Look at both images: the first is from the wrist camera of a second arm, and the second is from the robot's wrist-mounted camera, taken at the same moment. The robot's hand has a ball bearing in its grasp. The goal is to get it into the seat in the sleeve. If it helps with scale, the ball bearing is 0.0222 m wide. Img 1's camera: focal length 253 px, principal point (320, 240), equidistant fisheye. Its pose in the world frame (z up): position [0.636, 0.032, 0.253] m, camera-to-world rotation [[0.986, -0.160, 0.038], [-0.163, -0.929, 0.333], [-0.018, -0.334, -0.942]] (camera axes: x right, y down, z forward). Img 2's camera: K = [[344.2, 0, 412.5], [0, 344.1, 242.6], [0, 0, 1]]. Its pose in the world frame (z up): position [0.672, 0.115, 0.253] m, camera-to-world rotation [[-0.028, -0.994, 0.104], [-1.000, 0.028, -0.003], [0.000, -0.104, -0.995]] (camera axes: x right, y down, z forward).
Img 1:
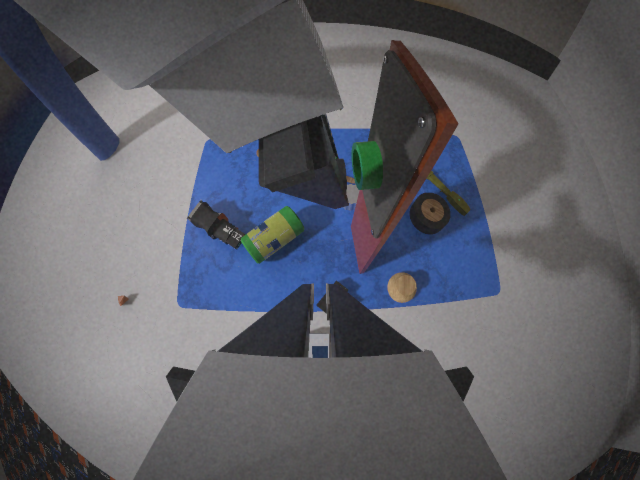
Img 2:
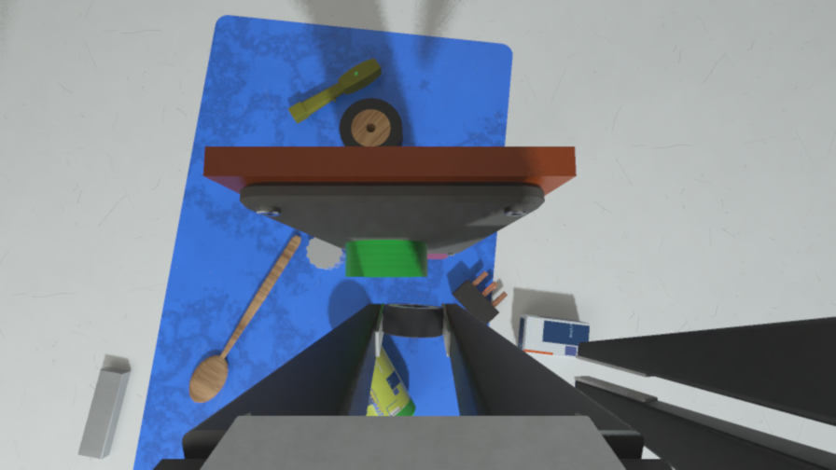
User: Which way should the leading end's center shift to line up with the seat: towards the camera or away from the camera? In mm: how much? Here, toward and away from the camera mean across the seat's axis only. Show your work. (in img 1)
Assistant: Img 1: leading end at (344, 176), seat at (356, 166)
Img 2: leading end at (413, 306), seat at (386, 277)
Let g be the gap along the axis, d the offset away from img 1's camera, and s the offset downward in img 1
s ≈ 5.6 mm
In img 1 it looks 8.3 mm out along the axis: 0.98 g + 0.21 d = 8.3
In img 2 it looks 10.0 mm across the axis (right is positive): -0.5 d + 0.87 s = 10.0
Solving: g = 10.7 mm, d = -10.3 mm
Final answer: 10.3 mm away
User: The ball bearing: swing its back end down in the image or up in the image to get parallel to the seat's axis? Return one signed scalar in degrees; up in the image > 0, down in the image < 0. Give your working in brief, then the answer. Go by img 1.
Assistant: Leading end at (344, 176)
10 mm back along its center line: (327, 177)
If it were straight, that would be at (327, 178)
The difference has a component of 0.7 px up in the image
At about 1.64 px/mm, that's 0.7 / 1.64 = 0.4 mm
Its back end leans asin(0.4 / 10) = 2° that way, so its leading end points down in the image
Final answer: -2
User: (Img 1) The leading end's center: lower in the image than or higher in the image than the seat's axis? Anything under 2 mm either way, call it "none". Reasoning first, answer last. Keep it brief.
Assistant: Leading end at (344, 176), seat at (356, 166)
Gap along the axis ≈ 10.7 mm
Pushed straight in, it lands at (361, 174)
Its miss has a component of 8.8 px down in the image
Scale that way ≈ 1.57 px/mm
Offset = 8.8 / 1.57 = 5.6 mm
Final answer: lower
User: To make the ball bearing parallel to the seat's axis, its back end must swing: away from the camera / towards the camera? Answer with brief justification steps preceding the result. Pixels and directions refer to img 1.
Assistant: If it were straight, the ball bearing would be seen about 81° from end-on
It's seen about 83° from end-on
Its back end leans 83 - 81 = 2° away from the camera, so its leading end points towards the camera
Final answer: towards
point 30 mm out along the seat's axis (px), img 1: (310, 171)
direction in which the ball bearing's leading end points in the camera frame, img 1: [1.00, -0.08, 0.01]
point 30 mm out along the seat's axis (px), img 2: (386, 356)
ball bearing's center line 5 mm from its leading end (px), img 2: (413, 319)
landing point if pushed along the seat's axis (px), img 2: (413, 276)
